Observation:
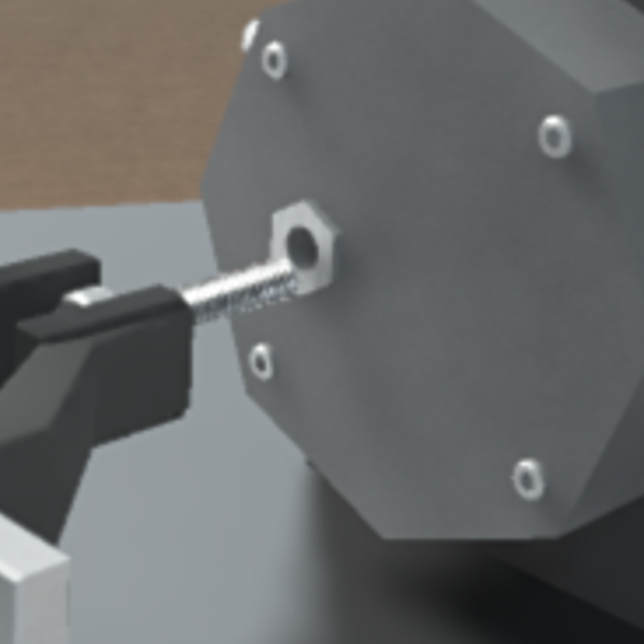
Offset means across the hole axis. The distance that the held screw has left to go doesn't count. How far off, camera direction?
1.8 mm too far from the camera.

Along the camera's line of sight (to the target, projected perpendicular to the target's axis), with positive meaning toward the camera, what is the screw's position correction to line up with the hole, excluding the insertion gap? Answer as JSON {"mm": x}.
{"mm": 1.8}

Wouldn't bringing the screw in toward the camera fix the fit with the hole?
Yes

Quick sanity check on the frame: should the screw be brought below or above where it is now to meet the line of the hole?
Above

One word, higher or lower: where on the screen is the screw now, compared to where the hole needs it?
lower
